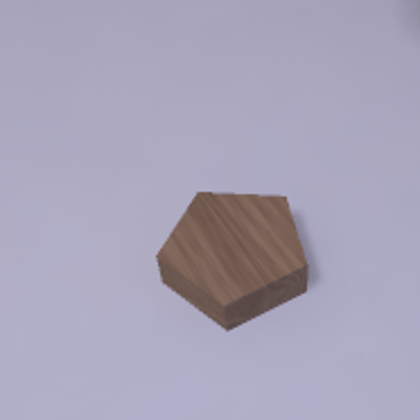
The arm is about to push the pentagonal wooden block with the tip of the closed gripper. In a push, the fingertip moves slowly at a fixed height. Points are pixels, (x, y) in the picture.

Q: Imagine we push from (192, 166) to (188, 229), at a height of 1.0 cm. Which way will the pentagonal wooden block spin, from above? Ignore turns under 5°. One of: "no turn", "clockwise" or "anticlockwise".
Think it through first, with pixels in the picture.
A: In the picture, it goes mostly down.
The center of mass is at (235, 254).
The push's line passes left of the center of mass.
Pushing down, left of the center of mass, turns it counterclockwise.
Answer: anticlockwise
